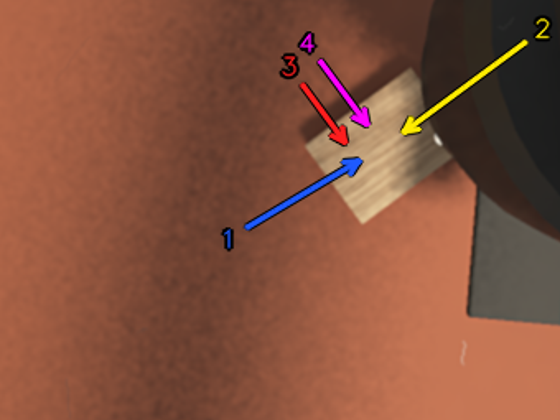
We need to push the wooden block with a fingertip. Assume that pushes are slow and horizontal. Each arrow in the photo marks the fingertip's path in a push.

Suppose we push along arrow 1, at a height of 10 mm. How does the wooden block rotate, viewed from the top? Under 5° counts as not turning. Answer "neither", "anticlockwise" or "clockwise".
neither
